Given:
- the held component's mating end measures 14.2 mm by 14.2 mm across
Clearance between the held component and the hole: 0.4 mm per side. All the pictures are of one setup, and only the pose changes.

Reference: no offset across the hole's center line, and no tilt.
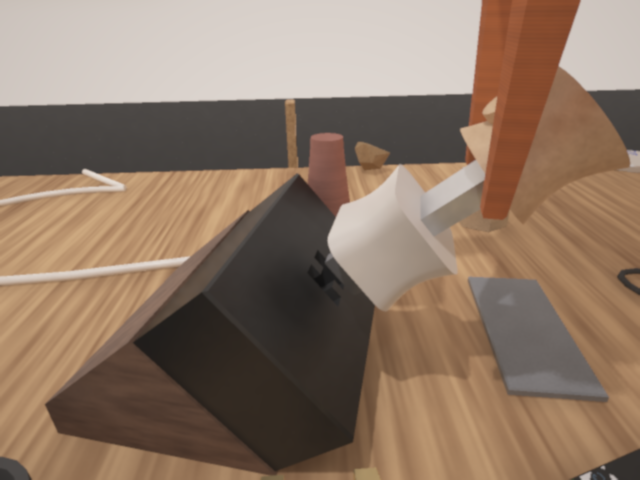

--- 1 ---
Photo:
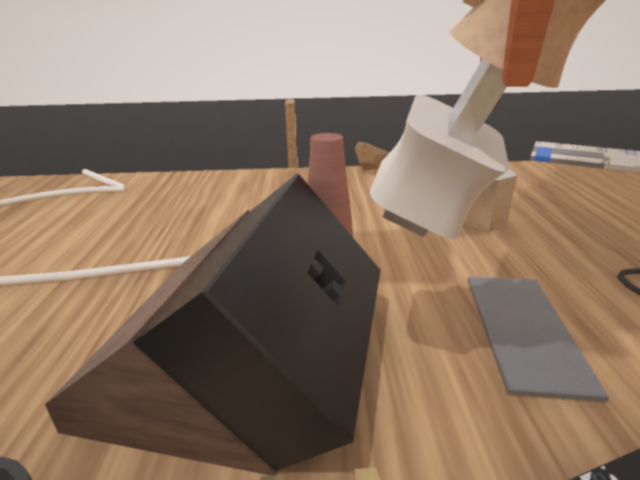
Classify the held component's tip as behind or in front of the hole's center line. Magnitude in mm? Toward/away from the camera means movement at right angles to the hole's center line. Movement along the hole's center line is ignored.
behind, 11.1 mm
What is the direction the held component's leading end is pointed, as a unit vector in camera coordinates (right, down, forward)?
[-0.34, 0.72, 0.61]

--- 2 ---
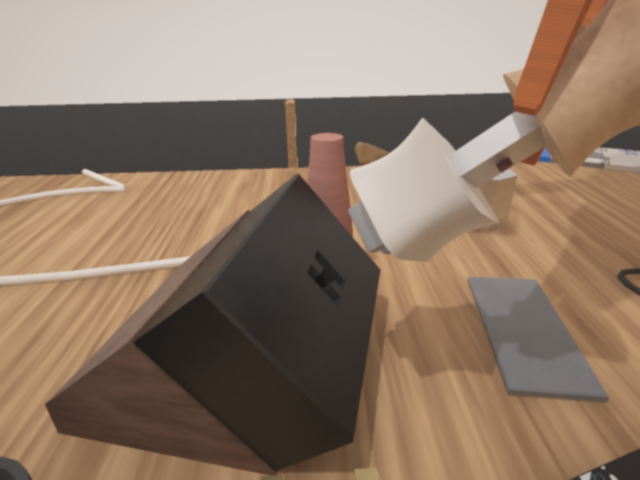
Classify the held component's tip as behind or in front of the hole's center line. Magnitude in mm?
in front, 2.5 mm
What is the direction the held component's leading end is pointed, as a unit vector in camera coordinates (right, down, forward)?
[-0.75, 0.50, 0.44]

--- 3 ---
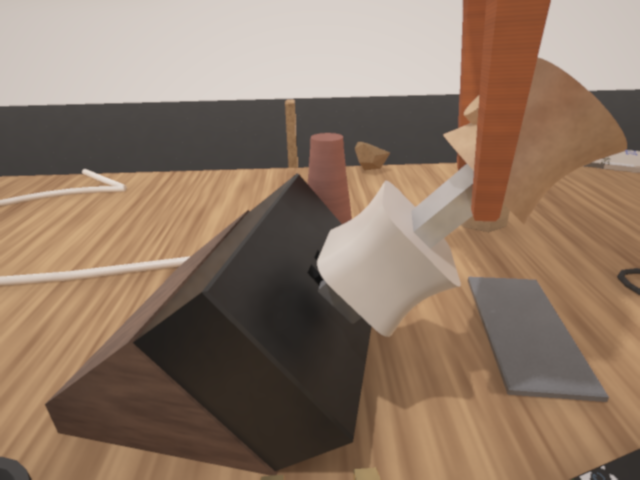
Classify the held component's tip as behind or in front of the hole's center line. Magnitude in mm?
in front, 10.1 mm
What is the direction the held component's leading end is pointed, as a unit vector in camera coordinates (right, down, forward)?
[-0.68, 0.62, 0.38]

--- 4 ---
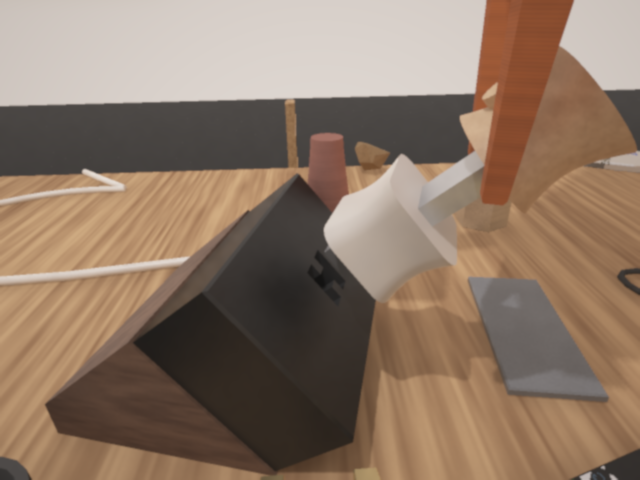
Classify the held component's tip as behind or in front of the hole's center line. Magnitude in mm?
in front, 0.7 mm
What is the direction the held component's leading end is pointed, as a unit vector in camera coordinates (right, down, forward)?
[-0.71, 0.50, 0.49]

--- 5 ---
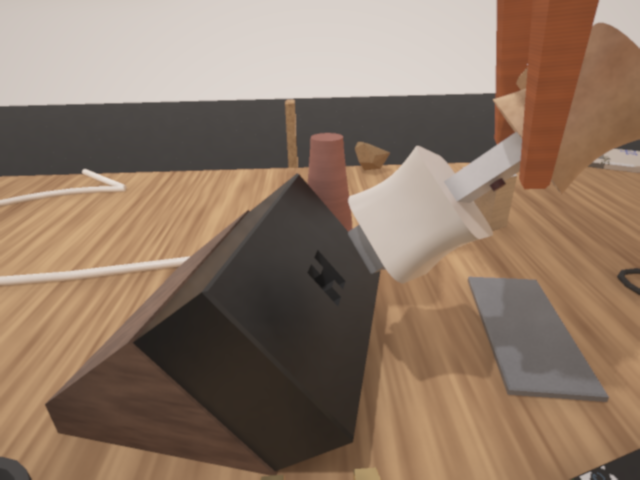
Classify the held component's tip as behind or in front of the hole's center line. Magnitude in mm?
behind, 0.1 mm
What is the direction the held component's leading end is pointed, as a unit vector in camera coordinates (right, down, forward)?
[-0.72, 0.52, 0.45]

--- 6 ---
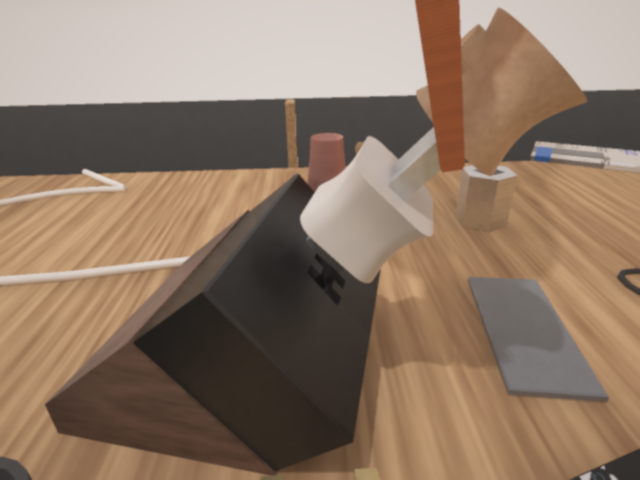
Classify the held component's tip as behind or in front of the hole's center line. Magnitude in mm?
0.0 mm
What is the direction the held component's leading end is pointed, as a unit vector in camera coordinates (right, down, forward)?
[-0.64, 0.59, 0.50]
